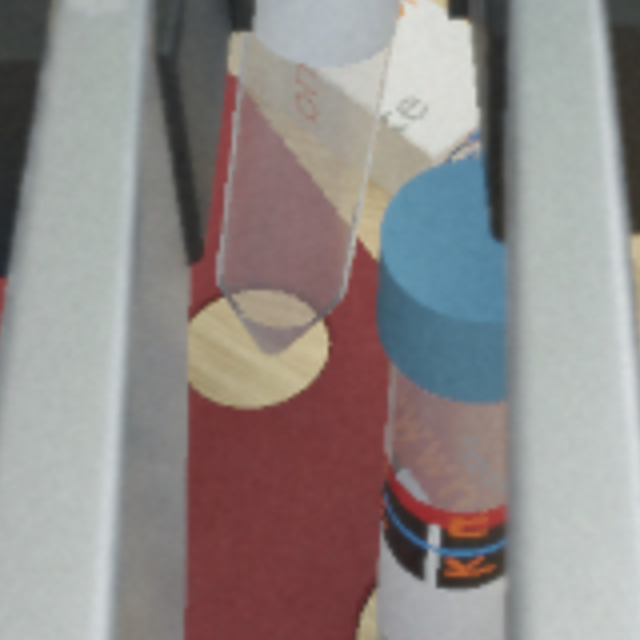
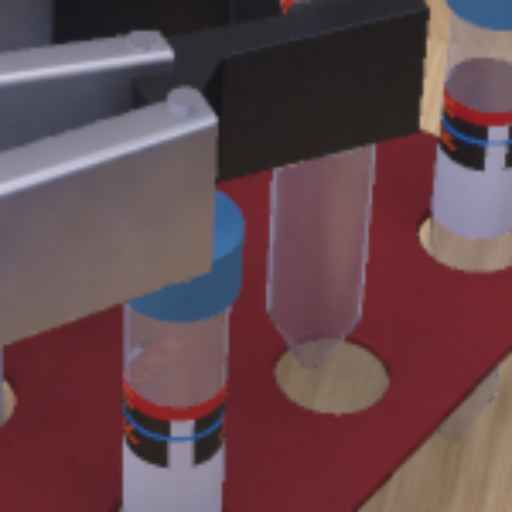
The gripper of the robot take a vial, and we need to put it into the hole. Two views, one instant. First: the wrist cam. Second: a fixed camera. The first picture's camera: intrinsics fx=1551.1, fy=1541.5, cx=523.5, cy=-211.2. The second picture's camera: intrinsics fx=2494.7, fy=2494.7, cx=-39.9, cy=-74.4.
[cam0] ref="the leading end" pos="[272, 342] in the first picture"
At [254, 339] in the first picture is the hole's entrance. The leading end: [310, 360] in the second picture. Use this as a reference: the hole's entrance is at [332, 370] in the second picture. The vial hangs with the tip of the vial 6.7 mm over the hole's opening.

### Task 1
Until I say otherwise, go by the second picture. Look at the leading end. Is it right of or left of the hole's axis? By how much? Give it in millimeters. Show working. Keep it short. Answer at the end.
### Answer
Leading end at [310, 360], hole at [332, 370]
Gap along the axis ≈ 6.7 mm
Pushed straight in, it lands at [308, 389]
Its miss has a component of 22.5 px left
Scale that way ≈ 5.99 px/mm
Offset = 22.5 / 5.99 = 3.8 mm
=> Left, 3.8 mm
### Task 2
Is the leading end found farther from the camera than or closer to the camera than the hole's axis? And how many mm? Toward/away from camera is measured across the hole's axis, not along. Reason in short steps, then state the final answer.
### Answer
The second picture: leading end at [310, 360], hole at [332, 370]
The first picture: leading end at [272, 342], hole at [254, 339]
Let g be the gap along the axis, d the offset away from the second picture's camera, and s the offset to the right in the second picture
s ≈ -3.7 mm
In the second picture it looks 1.3 mm out along the axis: 0.72 g + 0.7 d = 1.3
In the first picture it looks 2.3 mm across the axis (right is positive): -0.85 d + 0.53 s = 2.3
Solving: g = 6.7 mm, d = -5.0 mm
=> Closer, 5.0 mm
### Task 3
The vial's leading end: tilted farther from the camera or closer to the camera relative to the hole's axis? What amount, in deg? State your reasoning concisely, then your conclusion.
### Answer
If it were straight, the vial would be seen about 46° from end-on
It's seen about 40° from end-on
Its upper end leans 46 - 40 = 6° closer to the camera, so its leading end points farther from the camera
=> Farther, 6°
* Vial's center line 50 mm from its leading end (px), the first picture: [315, 57]
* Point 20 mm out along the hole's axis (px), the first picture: [252, 234]
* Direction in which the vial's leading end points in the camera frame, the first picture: [-0.18, 0.81, 0.56]
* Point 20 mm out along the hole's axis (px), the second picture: [338, 282]
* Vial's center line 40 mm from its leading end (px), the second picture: [321, 194]
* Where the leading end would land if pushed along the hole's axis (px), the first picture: [273, 376]
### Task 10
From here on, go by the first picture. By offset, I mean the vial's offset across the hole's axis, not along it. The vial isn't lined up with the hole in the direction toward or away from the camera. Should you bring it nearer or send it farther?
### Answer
Farther
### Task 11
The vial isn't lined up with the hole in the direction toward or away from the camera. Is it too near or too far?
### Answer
Too near
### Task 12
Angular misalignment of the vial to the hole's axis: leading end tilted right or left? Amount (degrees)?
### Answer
Left, 5°
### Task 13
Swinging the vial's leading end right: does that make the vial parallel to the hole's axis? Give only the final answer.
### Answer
Yes
